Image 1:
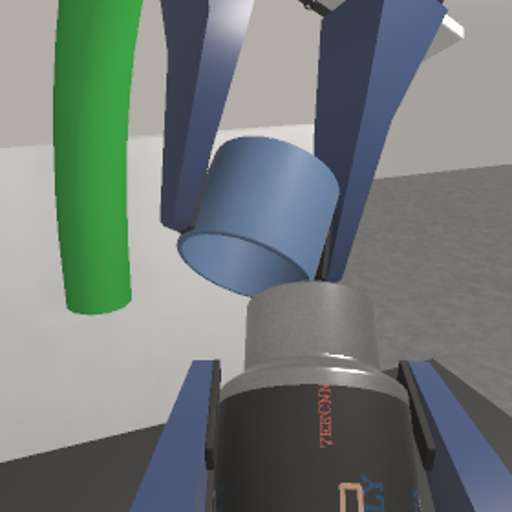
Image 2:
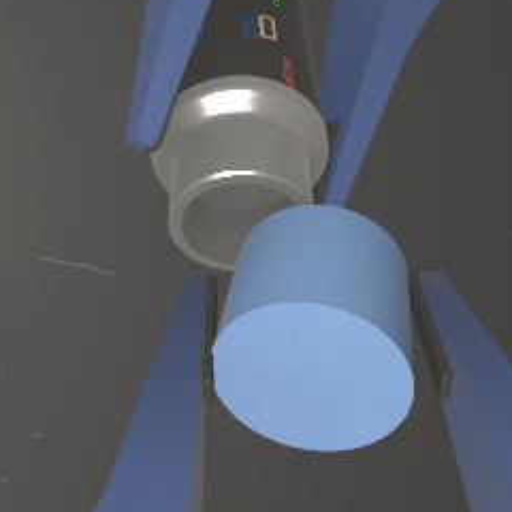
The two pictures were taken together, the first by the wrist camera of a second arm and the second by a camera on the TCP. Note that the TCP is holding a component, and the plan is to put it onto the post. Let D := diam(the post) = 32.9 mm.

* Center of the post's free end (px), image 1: (310, 308)
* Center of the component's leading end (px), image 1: (242, 269)
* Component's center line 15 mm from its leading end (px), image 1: (260, 221)
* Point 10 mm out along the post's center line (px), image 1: (309, 273)
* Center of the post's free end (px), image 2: (241, 226)
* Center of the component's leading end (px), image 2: (321, 274)
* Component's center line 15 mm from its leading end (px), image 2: (315, 323)
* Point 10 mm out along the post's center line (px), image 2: (243, 262)
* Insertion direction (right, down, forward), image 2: [-0.02, -0.62, 0.79]
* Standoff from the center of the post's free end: 8 mm
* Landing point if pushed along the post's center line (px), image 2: (317, 244)
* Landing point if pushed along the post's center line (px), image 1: (241, 299)
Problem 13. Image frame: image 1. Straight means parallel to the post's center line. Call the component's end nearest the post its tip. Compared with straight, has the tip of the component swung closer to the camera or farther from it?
farther
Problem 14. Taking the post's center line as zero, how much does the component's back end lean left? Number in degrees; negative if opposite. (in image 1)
-16
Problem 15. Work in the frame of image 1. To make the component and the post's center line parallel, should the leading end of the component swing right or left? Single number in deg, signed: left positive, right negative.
-16
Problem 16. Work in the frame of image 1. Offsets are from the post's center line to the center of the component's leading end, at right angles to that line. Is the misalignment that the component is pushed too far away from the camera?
No
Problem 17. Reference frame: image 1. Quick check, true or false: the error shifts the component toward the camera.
True
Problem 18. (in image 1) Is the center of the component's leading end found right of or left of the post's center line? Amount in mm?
18 mm left
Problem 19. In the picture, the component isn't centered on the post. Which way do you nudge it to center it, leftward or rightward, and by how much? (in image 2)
Leftward, 16 mm
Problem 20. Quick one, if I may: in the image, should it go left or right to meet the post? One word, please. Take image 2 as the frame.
left
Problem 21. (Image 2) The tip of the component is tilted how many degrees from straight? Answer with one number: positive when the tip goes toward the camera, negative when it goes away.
-12°
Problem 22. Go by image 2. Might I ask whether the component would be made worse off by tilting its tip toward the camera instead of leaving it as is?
No
